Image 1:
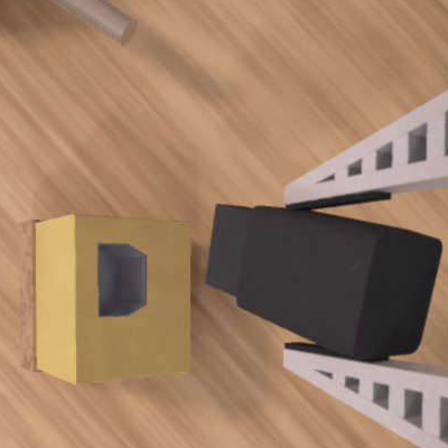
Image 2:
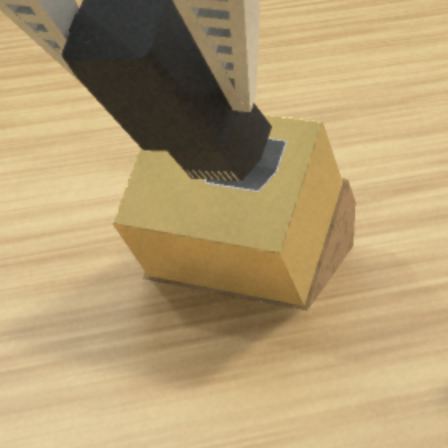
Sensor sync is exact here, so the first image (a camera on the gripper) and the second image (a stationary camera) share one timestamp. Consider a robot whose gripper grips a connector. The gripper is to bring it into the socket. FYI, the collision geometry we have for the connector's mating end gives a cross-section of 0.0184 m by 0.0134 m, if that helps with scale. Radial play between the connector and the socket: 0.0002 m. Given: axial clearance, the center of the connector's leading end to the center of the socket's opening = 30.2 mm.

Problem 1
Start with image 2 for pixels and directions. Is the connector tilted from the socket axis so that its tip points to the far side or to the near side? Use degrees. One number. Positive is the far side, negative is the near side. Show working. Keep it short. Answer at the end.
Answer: If it were straight, the connector would be seen about 33° from end-on
It's seen about 43° from end-on
Its tail end leans 43 - 33 = 10° to the far side, so its tip points to the near side
Final answer: -10
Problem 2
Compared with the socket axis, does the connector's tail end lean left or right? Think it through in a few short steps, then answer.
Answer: Tip at [226, 153]
30 mm back along its center line: [160, 73]
If it were straight, that would be at [190, 77]
The difference has a component of 26.2 px left
At about 5.12 px/mm, that's 26.2 / 5.12 = 5.1 mm
Its tail end leans asin(5.1 / 30) = 10° that way, so its tip points right
Final answer: left
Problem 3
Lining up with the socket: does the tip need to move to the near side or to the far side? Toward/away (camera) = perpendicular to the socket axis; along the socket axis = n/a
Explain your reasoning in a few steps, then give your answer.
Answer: Image 2: tip at [226, 153], socket at [240, 161]
Image 1: tip at [233, 244], socket at [122, 280]
Let g be the gap along the axis, d the offset away from image 2's camera, and s the offset to the right in image 2
s ≈ -2.1 mm
In image 2 it looks 2.8 mm out along the axis: 0.54 g + 0.84 d + 0.01 s = 2.8
In image 1 it looks 25.6 mm out along the axis: 0.44 g - 0.69 d - 0.57 s = 25.6
Solving: g = 30.2 mm, d = -16.1 mm
Final answer: far side
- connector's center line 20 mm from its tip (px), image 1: [290, 263]
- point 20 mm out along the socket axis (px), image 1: [160, 280]
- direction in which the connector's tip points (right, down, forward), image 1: [-0.52, -0.26, 0.81]
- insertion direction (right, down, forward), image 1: [-0.55, -0.03, 0.83]
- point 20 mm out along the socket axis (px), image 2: [220, 117]
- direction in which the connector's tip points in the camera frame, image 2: [0.49, 0.42, 0.76]
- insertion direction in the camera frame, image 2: [0.30, 0.36, 0.88]
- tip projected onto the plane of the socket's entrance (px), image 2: [256, 217]
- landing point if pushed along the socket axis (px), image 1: [167, 250]
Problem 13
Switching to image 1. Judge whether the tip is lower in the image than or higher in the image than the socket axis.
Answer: higher
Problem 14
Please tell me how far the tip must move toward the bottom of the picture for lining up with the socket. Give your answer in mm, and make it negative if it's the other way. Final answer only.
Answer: 7.7
